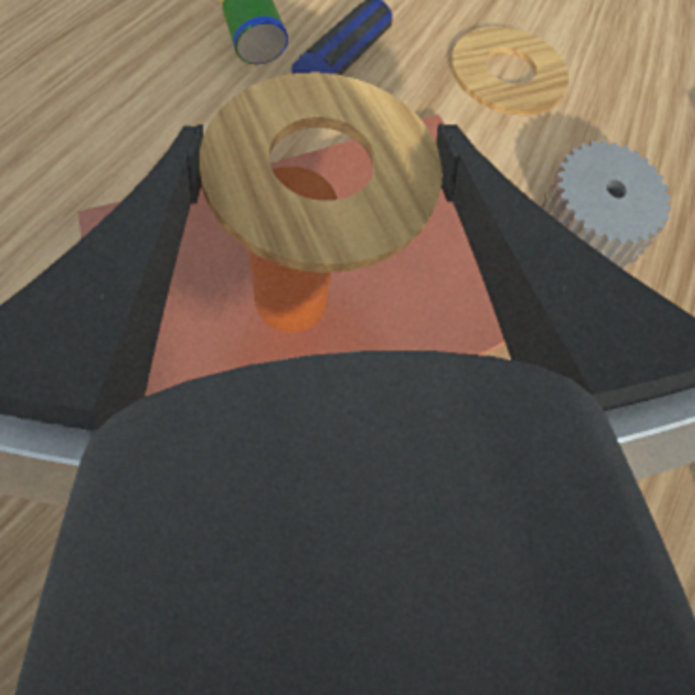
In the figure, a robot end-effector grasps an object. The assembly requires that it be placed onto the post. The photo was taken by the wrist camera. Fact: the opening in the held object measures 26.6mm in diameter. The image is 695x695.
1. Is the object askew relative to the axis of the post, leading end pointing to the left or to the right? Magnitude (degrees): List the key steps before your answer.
Leading end at [320, 167]
10 mm back along its center line: [324, 141]
If it were straight, that would be at [322, 141]
The difference has a component of 2.7 px to the right
At about 4.19 px/mm, that's 2.7 / 4.19 = 0.6 mm
Its top leans asin(0.6 / 10) = 3° that way, so its leading end points to the left
So: 3° left
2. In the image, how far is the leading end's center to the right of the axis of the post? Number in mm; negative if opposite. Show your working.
Leading end at [320, 167], post at [290, 203]
Gap along the axis ≈ 10.8 mm
Pushed straight on, it lands at [319, 191]
Its miss has a component of 28.9 px to the right
Scale that way ≈ 3.81 px/mm
Offset = 28.9 / 3.81 = 7.6 mm
So: 7.6
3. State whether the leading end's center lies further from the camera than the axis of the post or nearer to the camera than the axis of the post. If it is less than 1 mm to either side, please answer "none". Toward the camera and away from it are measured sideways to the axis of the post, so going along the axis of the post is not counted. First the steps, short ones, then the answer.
Leading end at [320, 167], post at [290, 203]
Gap along the axis ≈ 10.8 mm
Pushed straight on, it lands at [319, 191]
Its miss has a component of 12.5 px further from the camera
Scale that way ≈ 3.1 px/mm
Offset = 12.5 / 3.1 = 4.0 mm
So: further
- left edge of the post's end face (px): [242, 202]
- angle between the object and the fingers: 68°
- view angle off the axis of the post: 34°
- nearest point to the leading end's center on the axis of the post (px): [290, 179]
